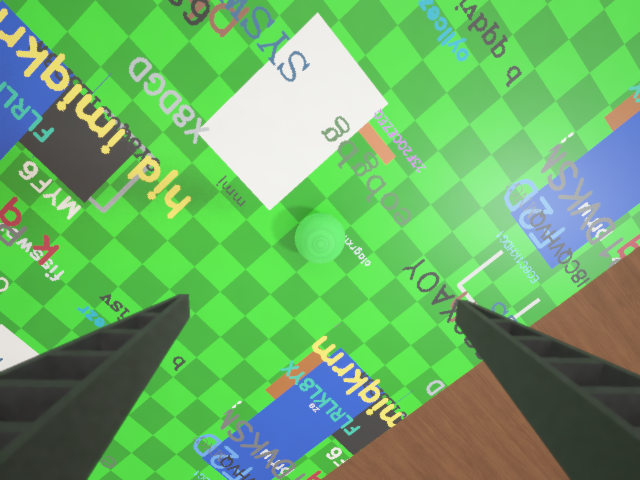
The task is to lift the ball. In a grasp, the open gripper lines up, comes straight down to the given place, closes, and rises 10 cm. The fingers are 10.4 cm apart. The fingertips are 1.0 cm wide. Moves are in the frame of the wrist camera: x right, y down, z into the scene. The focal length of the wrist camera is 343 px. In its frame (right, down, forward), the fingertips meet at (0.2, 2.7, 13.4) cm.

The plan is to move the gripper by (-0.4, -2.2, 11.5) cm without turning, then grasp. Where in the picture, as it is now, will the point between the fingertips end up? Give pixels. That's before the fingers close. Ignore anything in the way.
(316, 246)

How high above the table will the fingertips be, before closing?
3.5 cm

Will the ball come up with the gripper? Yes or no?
No
